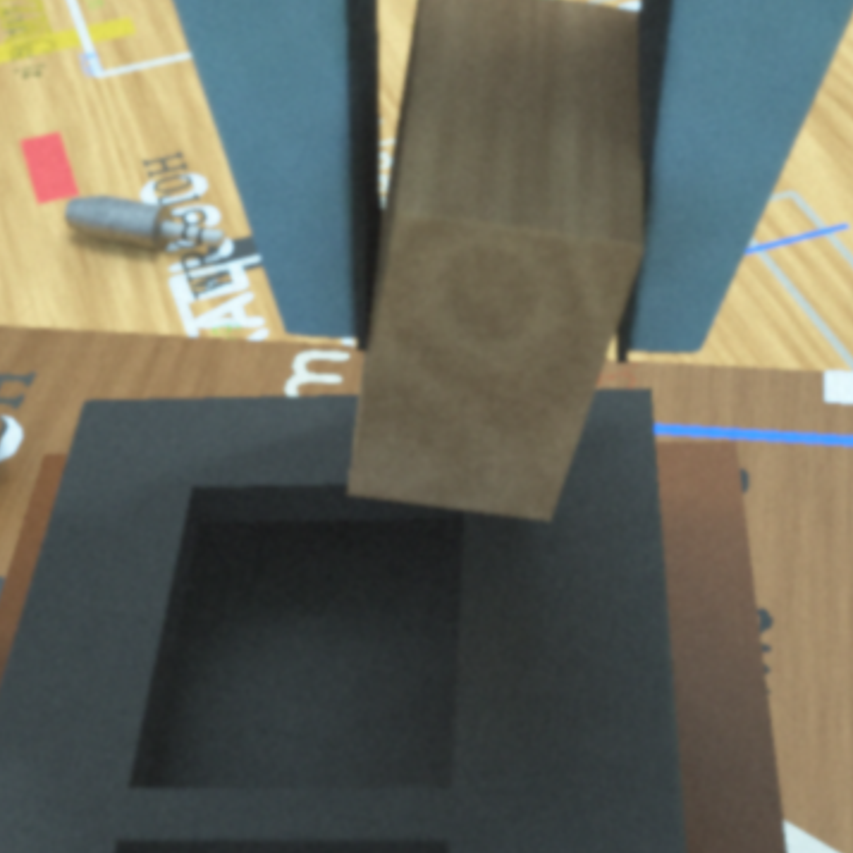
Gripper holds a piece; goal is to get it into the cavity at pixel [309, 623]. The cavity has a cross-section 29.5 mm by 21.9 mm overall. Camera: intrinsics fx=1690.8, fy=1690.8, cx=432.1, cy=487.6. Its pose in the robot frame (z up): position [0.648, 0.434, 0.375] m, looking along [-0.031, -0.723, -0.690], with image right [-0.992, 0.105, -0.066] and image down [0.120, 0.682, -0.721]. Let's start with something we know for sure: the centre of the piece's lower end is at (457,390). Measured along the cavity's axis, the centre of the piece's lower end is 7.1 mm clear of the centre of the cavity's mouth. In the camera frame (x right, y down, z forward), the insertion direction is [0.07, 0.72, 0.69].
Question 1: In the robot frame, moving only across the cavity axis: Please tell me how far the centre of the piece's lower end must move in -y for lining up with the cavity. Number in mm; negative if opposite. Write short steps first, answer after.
Move right ≈ -13.1 mm, along [-1.00, 0.00, 0.00]
Move away from the camera ≈ -15.7 mm, along [0.00, -1.00, 0.00]
y: -13.1 × 0.0 + -15.7 × -1.0 = 15.7 mm
So: -15.7
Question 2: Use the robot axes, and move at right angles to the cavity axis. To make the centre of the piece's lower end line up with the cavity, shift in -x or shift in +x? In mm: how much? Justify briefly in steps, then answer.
Move right ≈ -13.1 mm, along [-1.00, 0.00, 0.00]
Move away from the camera ≈ -15.7 mm, along [0.00, -1.00, 0.00]
x: -13.1 × -1.0 + -15.7 × 0.0 = 13.1 mm
So: +x, 13.1 mm
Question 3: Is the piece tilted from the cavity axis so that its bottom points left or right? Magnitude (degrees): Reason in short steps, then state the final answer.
Bottom at (457,390)
20 mm back along its center line: (501,206)
If it were straight, that would be at (440,170)
The difference has a component of 53.4 px right
At about 14.58 px/mm, that's 53.4 / 14.58 = 3.7 mm
Its upper end leans asin(3.7 / 20) = 11° that way, so its bottom points left
So: Left, 11°
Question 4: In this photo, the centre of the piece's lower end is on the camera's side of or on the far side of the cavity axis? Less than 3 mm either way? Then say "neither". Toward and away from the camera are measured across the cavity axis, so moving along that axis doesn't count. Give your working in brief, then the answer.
Bottom at (457,390), cavity at (309,623)
Gap along the axis ≈ 7.1 mm
Pushed straight in, it lands at (462,458)
Its miss has a component of 145.2 px away from the camera
Scale that way ≈ 9.24 px/mm
Offset = 145.2 / 9.24 = 15.7 mm
So: Far side
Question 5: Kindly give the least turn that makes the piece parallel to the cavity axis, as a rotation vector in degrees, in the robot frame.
[12, 11, 0]
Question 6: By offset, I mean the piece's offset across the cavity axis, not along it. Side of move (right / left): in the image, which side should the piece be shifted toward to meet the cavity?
Left
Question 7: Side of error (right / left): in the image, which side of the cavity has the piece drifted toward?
Right
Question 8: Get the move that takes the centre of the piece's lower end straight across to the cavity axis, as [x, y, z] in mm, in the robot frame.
[13.1, 15.7, 0.0]
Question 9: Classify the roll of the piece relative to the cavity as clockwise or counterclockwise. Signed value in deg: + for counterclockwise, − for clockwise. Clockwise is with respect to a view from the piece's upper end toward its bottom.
-1
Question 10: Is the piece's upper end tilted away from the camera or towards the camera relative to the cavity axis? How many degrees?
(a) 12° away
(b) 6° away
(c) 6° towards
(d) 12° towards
d
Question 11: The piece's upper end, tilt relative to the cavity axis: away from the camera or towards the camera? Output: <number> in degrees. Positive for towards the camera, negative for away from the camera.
12
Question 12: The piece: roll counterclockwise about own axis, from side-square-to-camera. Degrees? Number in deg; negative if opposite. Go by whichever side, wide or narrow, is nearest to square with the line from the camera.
7
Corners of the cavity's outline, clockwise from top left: (191,486), (465,482), (451,787), (127,788)
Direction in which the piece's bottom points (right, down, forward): [-0.14, 0.58, 0.80]
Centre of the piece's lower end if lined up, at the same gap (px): (298,555)
